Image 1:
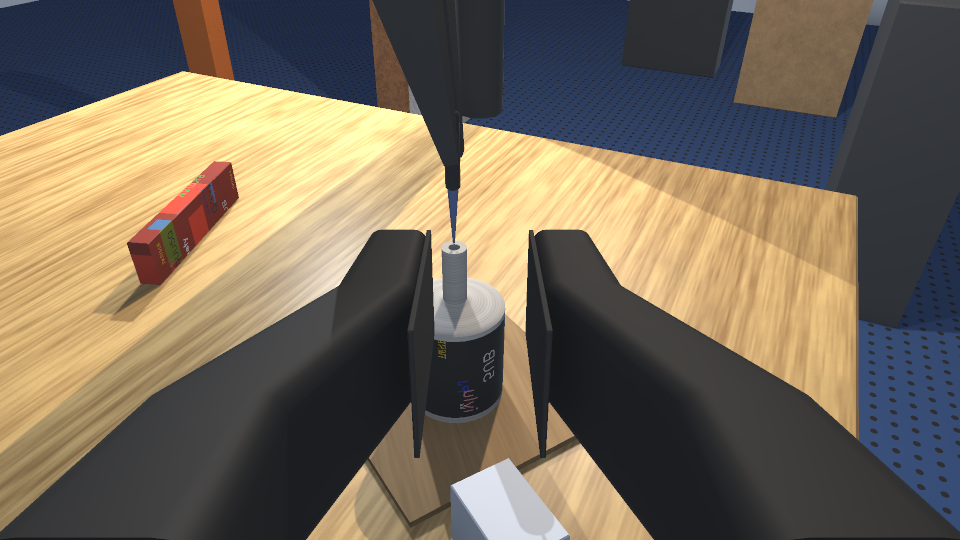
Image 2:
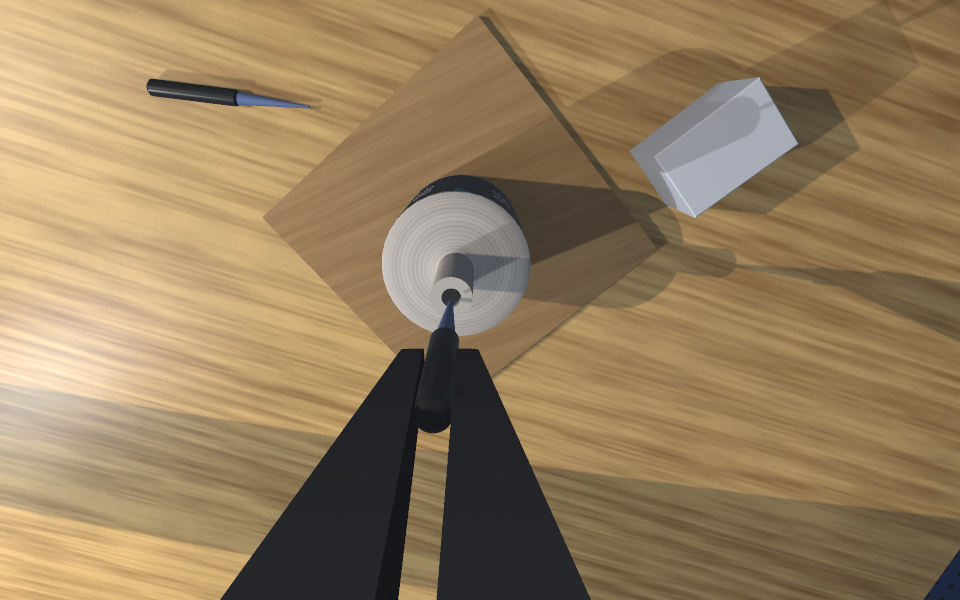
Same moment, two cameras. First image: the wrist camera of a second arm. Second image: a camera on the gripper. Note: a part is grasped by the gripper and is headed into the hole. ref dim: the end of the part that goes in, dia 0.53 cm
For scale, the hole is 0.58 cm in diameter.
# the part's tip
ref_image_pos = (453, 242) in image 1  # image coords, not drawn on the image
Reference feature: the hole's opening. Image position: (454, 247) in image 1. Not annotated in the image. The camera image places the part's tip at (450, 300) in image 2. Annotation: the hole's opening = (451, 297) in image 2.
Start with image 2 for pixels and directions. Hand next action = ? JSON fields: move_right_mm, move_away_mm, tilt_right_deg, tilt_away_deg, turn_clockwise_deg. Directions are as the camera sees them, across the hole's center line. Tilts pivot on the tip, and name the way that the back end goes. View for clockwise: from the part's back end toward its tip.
{"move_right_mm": 0.0, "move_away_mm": -0.1, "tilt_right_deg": 0, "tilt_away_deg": 0, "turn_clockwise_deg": 0}
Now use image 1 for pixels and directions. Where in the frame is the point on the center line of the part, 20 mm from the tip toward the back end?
(453, 206)
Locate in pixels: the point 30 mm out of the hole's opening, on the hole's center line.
(453, 192)
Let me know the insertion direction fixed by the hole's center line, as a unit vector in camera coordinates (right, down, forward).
[-0.01, 0.83, 0.56]
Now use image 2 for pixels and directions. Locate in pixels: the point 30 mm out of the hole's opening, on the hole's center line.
(445, 335)
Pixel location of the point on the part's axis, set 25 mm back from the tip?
(445, 332)
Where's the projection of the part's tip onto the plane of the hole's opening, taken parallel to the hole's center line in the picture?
(451, 298)
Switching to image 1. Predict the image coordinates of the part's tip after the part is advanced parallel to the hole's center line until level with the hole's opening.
(453, 247)
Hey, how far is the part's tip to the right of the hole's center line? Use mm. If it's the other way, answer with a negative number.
-0.1
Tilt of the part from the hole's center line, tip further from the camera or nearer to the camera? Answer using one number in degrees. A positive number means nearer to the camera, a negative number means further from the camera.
0
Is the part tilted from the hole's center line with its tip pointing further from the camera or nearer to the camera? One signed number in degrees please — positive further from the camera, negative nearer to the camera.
0
